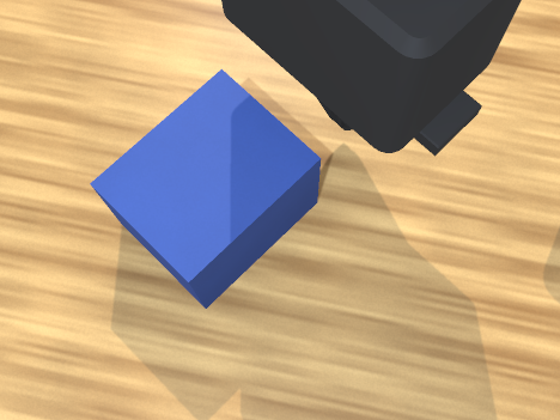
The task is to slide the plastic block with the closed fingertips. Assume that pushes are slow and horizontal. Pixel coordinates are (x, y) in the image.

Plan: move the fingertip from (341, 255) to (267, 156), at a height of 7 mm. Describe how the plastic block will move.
It slides, and turns counterclockwise by about 55° (seen from above).
